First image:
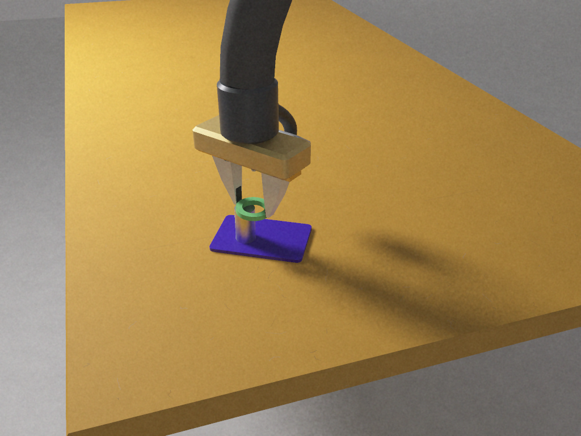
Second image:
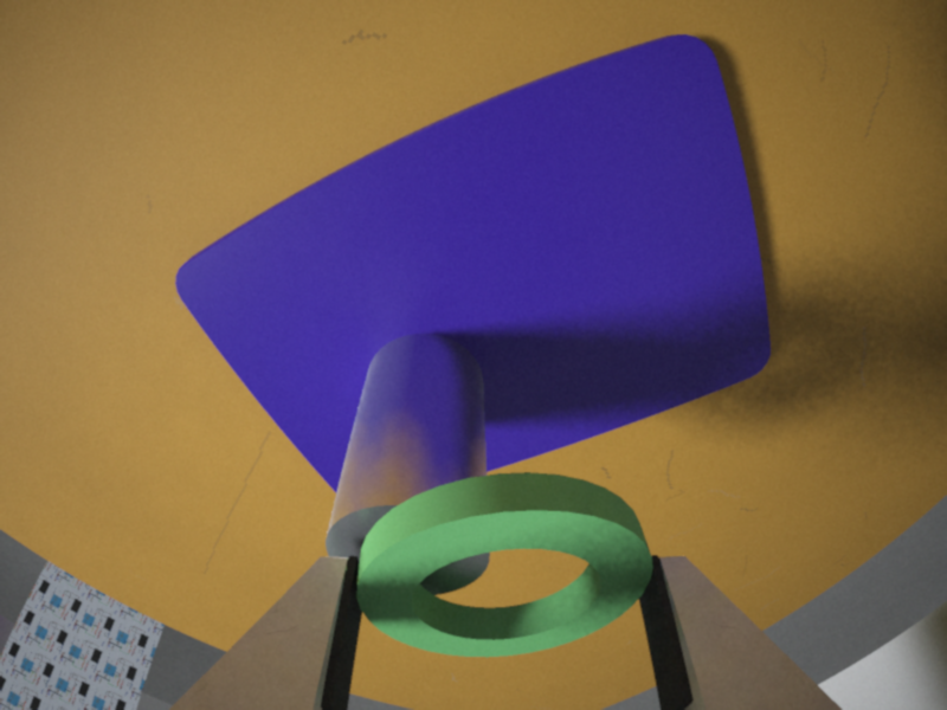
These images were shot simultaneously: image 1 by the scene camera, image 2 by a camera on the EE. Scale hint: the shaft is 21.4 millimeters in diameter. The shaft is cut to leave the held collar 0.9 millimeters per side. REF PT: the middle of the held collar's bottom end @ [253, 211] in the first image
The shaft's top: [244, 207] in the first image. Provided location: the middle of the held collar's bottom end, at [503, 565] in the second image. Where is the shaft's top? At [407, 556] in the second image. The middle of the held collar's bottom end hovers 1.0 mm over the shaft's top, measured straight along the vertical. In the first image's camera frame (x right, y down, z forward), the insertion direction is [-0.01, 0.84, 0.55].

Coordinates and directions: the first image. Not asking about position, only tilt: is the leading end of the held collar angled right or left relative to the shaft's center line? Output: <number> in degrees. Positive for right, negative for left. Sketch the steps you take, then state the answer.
Leading end at [253, 211]
10 mm back along its center line: [253, 202]
If it were straight, that would be at [253, 202]
The difference has a component of 0.4 px right
At about 0.99 px/mm, that's 0.4 / 0.99 = 0.4 mm
Its back end leans asin(0.4 / 10) = 2° that way, so its leading end points left
So: -2
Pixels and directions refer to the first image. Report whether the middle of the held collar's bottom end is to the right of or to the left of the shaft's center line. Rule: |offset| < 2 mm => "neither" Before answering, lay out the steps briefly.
Leading end at [253, 211], shaft at [244, 207]
Gap along the axis ≈ 1.0 mm
Pushed straight on, it lands at [253, 211]
Its miss has a component of 8.8 px right
Scale that way ≈ 0.97 px/mm
Offset = 8.8 / 0.97 = 9.1 mm
So: right
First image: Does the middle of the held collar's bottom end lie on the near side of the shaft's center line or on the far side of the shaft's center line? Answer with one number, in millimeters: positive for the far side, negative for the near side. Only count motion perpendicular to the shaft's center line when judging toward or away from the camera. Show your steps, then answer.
The first image: leading end at [253, 211], shaft at [244, 207]
The second image: leading end at [503, 565], shaft at [407, 556]
Let g be the gap along the axis, d the offset away from the first image's camera, and s the offset to the right in the first image
s ≈ 9.1 mm
In the first image it looks -3.6 mm out along the axis: 0.85 g + 0.53 d = -3.6
In the second image it looks 0.2 mm out along the axis: 0.83 g - 0.36 d - 0.41 s = 0.2
Solving: g = 1.1 mm, d = -8.5 mm
So: -8.5
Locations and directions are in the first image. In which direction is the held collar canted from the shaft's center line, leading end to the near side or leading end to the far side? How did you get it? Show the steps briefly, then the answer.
Leading end at [253, 211]
10 mm back along its center line: [253, 202]
If it were straight, that would be at [253, 202]
The difference has a component of 0.2 px to the near side
At about 0.51 px/mm, that's 0.2 / 0.51 = 0.4 mm
Its back end leans asin(0.4 / 10) = 2° that way, so its leading end points to the far side
So: far side
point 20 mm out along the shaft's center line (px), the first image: [243, 191]
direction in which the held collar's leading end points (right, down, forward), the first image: [-0.05, 0.82, 0.57]
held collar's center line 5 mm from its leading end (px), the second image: [507, 598]
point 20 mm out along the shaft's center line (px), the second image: [394, 701]
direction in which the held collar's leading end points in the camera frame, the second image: [-0.06, -0.55, 0.83]
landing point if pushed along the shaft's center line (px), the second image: [502, 559]
